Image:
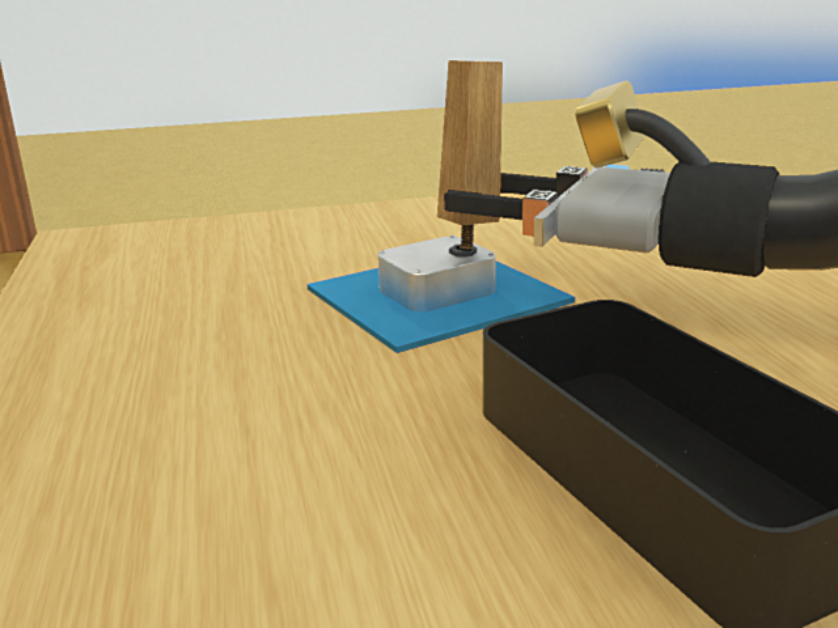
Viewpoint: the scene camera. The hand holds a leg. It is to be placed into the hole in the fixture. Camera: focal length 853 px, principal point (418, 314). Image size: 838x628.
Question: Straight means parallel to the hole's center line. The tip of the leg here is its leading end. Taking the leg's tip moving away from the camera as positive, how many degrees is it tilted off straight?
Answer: -6.0°
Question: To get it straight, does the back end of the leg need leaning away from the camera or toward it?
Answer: Toward the camera
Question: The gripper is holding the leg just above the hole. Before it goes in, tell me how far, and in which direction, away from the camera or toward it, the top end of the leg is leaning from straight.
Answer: 6.0 degrees, away from the camera
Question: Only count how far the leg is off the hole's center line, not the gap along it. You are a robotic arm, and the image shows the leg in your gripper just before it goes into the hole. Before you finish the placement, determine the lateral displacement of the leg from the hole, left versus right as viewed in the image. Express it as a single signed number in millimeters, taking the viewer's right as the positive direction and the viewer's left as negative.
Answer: +2.6 mm
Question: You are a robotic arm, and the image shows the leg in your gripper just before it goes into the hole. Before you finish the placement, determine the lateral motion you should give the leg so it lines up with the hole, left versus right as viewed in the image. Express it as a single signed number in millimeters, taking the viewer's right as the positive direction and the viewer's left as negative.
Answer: -2.6 mm
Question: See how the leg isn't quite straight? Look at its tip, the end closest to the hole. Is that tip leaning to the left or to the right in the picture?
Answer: Left
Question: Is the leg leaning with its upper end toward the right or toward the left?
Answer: Its upper end is leaning toward the right.
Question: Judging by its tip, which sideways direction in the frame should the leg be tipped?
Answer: Right
